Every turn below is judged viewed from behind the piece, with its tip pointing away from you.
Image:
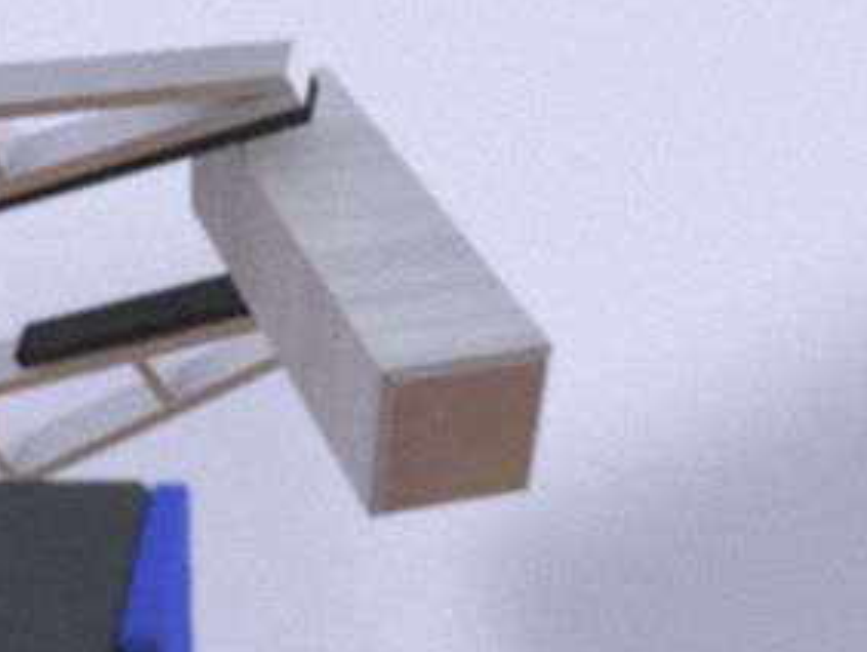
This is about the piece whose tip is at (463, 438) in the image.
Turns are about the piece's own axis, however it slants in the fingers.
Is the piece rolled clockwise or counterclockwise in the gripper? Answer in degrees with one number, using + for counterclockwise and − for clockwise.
+29.8

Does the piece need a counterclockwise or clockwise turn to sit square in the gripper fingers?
Clockwise
